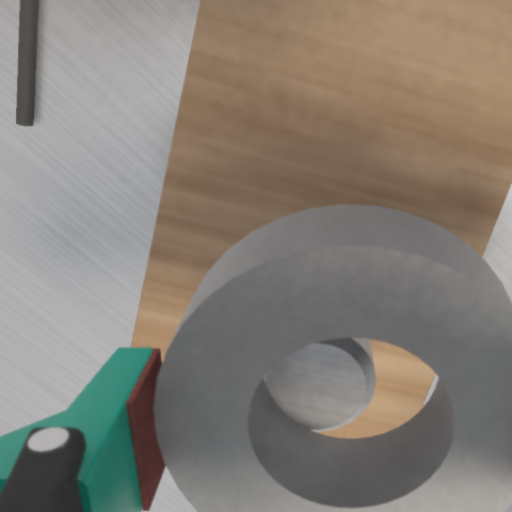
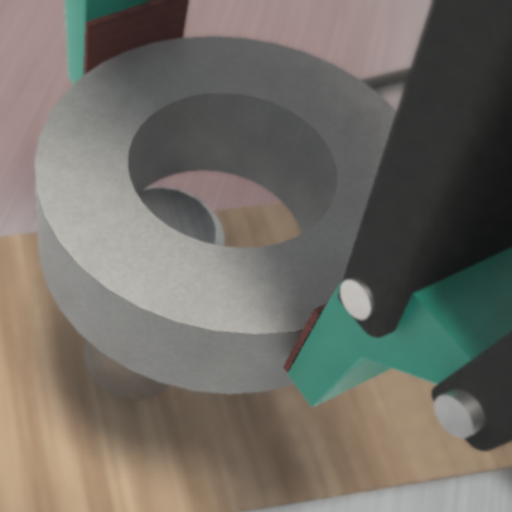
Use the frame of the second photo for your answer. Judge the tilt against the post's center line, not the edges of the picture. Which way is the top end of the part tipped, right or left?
It's tipped left.

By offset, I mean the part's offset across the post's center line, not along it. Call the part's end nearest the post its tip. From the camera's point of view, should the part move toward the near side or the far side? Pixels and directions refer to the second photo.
Toward the far side.

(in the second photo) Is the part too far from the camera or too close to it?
Too close to the camera, by 0.8 mm.

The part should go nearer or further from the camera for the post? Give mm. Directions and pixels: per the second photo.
Further, 0.8 mm.

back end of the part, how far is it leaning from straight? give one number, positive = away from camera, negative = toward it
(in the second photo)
+2°

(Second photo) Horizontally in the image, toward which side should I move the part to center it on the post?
The left.

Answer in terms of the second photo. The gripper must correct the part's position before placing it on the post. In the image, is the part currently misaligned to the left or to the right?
To the right
